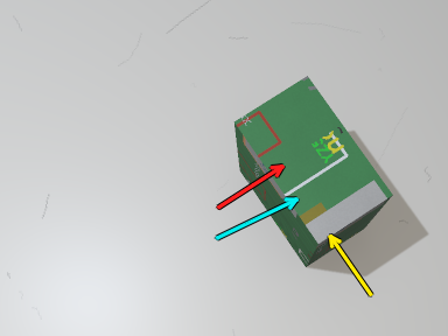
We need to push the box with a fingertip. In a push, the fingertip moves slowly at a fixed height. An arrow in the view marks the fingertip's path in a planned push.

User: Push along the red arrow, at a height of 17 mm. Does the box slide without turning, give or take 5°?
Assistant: No
